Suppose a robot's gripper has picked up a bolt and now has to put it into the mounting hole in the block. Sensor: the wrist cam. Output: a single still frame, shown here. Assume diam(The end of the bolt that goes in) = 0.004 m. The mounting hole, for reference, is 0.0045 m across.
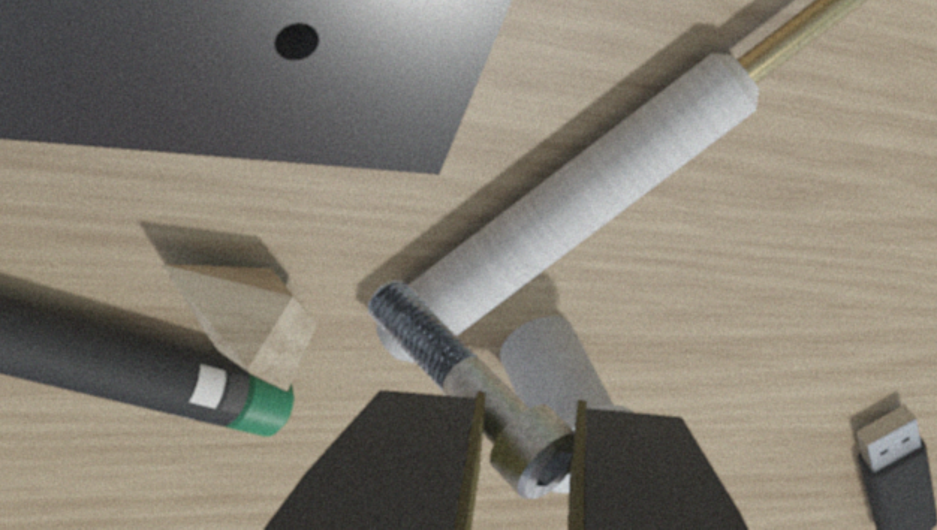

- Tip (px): (386, 297)
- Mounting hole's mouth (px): (296, 42)
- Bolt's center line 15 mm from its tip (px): (497, 412)
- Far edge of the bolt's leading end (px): (390, 311)
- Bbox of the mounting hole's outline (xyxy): [274, 22, 319, 60]
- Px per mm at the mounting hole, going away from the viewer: 8.3
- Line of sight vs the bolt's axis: 55°
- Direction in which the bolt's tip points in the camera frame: [-0.65, -0.53, 0.54]
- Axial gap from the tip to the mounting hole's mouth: 32 mm
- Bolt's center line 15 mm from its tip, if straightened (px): (439, 435)
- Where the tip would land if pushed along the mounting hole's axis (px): (301, 80)
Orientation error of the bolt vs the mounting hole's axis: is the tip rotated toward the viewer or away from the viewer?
Toward
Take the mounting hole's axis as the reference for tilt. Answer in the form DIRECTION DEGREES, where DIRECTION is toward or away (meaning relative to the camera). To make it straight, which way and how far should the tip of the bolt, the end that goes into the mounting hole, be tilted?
away 5
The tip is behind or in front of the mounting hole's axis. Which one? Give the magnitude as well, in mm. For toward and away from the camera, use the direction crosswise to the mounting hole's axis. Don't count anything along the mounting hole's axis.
Behind, 5 mm
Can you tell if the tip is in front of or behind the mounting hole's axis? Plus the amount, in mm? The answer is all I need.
Behind, 5 mm
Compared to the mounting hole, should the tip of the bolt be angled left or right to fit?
Right.
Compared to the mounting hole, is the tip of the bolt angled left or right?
Left.
